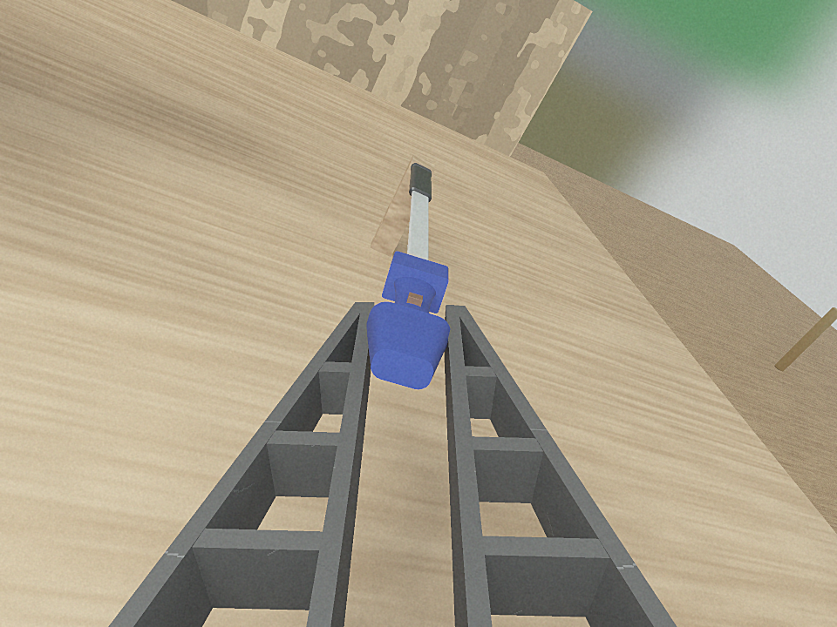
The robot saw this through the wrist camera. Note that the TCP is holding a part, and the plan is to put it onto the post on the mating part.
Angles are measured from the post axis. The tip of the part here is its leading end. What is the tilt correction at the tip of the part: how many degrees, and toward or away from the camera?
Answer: 11° toward the camera

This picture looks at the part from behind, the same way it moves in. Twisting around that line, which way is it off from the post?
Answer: Counterclockwise.

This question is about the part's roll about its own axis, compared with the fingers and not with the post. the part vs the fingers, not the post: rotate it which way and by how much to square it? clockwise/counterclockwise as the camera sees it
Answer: counterclockwise, 15°

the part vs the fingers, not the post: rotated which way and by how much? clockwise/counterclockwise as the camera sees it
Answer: clockwise, 15°

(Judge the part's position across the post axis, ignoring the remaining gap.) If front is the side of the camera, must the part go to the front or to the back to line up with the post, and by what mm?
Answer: To the back, 1 mm.

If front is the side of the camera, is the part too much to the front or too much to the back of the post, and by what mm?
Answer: Too much to the front, 1 mm.

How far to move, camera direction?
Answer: 1 mm away from the camera.

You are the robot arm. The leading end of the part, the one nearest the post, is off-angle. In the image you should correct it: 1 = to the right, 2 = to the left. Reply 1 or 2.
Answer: 2

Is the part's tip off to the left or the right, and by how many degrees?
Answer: The right, 2°

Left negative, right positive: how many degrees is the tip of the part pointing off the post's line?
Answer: 2°
